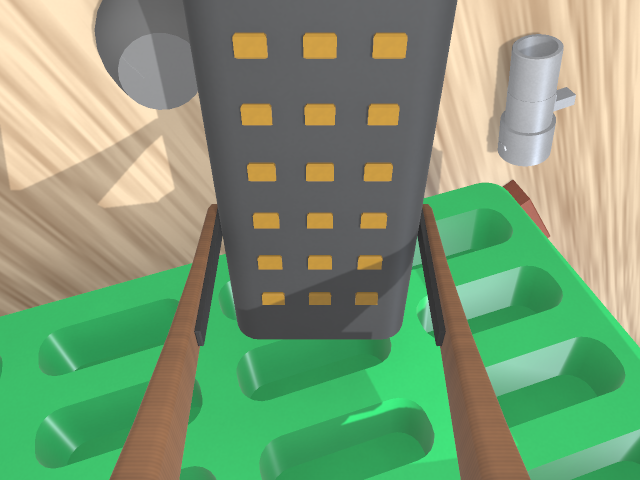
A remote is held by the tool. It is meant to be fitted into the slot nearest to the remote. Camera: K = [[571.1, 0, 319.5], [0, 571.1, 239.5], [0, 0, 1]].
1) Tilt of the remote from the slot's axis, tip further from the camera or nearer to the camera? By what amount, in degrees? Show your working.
If it were straight, the remote would be seen about 36° from end-on
It's seen about 37° from end-on
Its tail end leans 37 - 36 = 1° further from the camera, so its tip points nearer to the camera
So: nearer, 1°
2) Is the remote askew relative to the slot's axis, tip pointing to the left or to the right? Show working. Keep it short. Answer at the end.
Tip at (319,316)
50 mm back along its center line: (319,158)
If it were straight, that would be at (299,162)
The difference has a component of 20.7 px to the right
At about 5.18 px/mm, that's 20.7 / 5.18 = 4.0 mm
Its tail end leans asin(4.0 / 50) = 5° that way, so its tip points to the left
So: left
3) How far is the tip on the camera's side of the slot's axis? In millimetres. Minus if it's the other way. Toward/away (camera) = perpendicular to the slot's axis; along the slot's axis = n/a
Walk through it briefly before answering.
Tip at (319,316), slot at (314,356)
Gap along the axis ≈ 15.7 mm
Pushed straight in, it lands at (324,349)
Its miss has a component of 5.4 px further from the camera
Scale that way ≈ 3.13 px/mm
Offset = 5.4 / 3.13 = 1.7 mm
So: -1.7
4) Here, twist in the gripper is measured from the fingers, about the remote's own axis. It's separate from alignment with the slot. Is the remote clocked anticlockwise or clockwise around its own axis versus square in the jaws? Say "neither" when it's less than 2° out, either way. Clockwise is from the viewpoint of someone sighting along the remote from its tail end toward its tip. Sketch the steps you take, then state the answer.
Across its tip, its midline runs from (241,316) to (398,316)
Square in the fingers, that would run from (241,316) to (398,316)
So it's rolled about 0°
So: neither
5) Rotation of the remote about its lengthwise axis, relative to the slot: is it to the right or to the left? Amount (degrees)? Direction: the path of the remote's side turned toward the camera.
left, 17°
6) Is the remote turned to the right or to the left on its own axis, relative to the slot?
left
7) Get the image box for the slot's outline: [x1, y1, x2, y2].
[237, 316, 391, 400]
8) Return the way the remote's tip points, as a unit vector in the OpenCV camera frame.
[0.00, 0.70, 0.71]
